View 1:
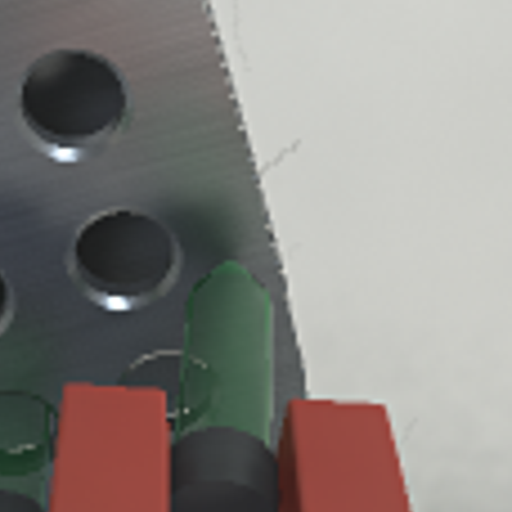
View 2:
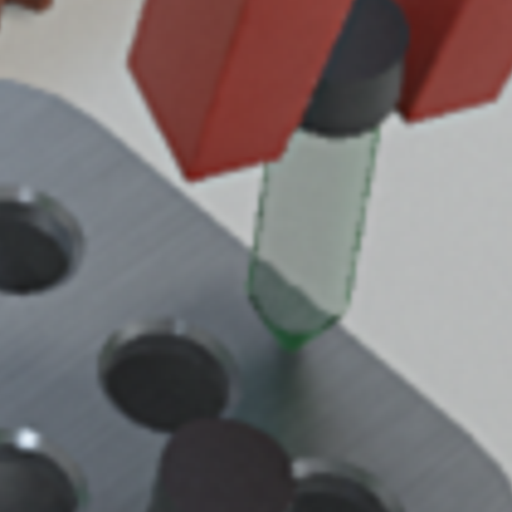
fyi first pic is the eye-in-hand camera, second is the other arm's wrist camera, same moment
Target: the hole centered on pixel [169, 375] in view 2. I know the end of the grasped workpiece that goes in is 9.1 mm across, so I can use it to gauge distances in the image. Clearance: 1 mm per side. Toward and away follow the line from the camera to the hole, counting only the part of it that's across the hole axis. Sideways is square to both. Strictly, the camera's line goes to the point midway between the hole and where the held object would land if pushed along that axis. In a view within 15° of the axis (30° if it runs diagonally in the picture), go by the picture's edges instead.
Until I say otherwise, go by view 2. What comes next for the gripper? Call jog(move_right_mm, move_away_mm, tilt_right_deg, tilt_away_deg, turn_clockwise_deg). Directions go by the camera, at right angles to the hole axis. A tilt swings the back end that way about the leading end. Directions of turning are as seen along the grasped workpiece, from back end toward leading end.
jog(-9.5, -7.5, 4, 4, 0)
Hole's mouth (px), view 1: (123, 259)
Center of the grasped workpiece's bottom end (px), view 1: (230, 269)
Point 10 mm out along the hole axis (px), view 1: (125, 306)
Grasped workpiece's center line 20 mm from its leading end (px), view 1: (226, 368)
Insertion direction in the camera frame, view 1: [0.12, -0.52, 0.84]
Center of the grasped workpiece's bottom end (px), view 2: (290, 341)
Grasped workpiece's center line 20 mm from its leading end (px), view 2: (311, 211)
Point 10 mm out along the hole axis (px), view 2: (186, 309)
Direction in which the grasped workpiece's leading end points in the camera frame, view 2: [0.10, 0.65, 0.76]
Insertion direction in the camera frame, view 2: [0.00, 0.68, 0.74]
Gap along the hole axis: 0 mm
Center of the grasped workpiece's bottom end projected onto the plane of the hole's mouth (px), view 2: (290, 343)
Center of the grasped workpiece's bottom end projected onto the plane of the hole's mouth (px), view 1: (230, 268)
